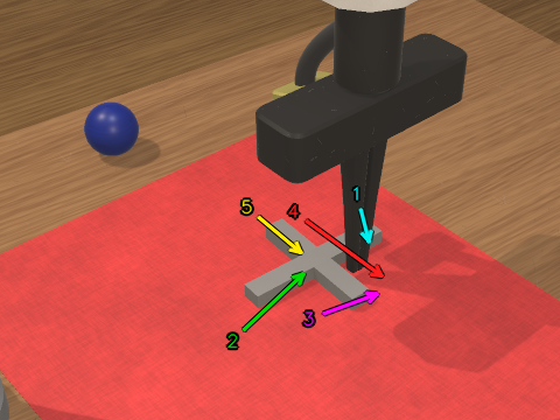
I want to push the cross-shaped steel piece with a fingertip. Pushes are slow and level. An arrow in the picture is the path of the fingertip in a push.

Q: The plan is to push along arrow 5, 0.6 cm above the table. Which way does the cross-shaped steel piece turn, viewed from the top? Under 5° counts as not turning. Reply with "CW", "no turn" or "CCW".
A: no turn
